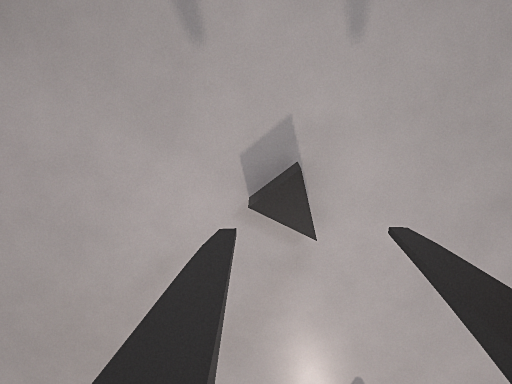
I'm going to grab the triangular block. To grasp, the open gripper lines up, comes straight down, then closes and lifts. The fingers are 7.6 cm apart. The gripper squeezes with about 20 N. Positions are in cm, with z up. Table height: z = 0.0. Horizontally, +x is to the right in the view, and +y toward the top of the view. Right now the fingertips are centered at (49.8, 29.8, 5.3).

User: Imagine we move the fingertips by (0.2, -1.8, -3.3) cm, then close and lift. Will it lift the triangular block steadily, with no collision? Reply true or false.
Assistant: false

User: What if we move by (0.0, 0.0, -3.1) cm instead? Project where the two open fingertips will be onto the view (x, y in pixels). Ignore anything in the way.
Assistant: (240, 206) and (366, 205)

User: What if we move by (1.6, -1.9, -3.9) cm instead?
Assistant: (266, 228) and (383, 227)

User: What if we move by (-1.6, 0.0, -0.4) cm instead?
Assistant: (205, 226) and (352, 225)

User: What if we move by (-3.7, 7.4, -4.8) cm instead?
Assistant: (176, 76) and (308, 74)

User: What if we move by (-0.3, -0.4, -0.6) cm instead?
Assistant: (230, 232) and (376, 231)

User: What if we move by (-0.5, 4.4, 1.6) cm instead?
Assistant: (216, 150) and (410, 148)

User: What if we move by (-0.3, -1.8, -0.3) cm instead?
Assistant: (232, 258) and (375, 257)
